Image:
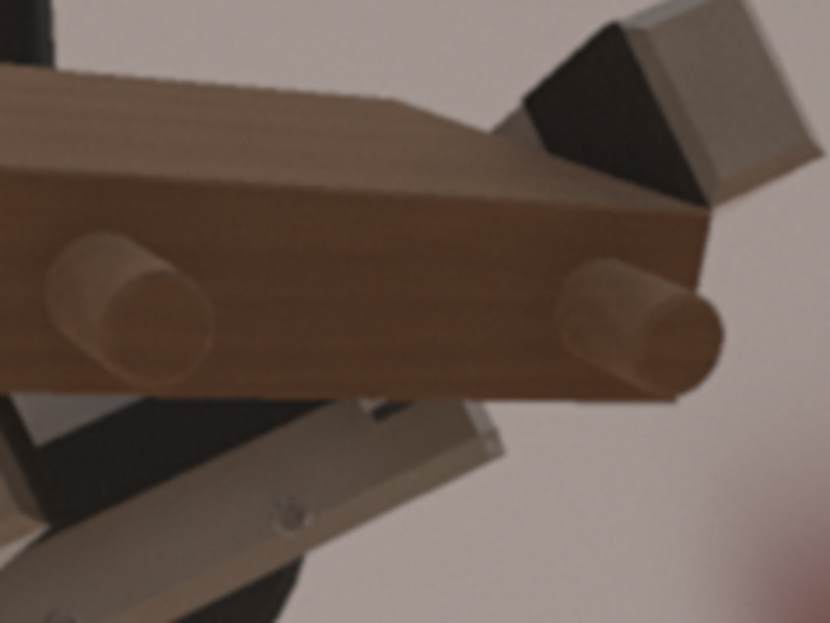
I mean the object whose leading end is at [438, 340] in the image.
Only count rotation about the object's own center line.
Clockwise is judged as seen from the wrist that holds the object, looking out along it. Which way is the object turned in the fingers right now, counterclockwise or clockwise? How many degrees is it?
counterclockwise, 26°

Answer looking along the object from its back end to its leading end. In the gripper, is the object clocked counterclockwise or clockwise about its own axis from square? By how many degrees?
counterclockwise, 26°

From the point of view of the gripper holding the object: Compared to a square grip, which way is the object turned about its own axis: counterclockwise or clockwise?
counterclockwise

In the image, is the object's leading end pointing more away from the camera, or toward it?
toward
